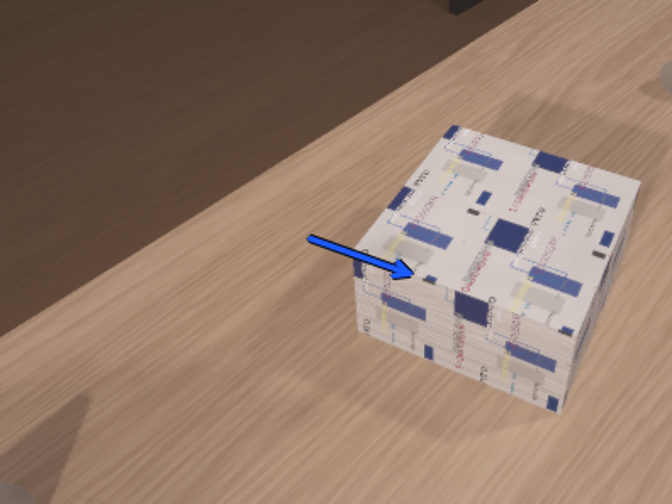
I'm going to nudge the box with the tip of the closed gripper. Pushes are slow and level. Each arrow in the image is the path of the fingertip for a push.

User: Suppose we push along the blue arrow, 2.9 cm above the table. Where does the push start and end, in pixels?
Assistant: From (310, 238) to (408, 273)

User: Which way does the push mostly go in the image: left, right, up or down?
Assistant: right

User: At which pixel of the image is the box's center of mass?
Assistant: (501, 255)

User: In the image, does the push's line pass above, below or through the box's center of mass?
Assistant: Below it

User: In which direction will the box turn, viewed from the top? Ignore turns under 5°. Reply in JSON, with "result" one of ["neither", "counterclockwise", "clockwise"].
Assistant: {"result": "counterclockwise"}
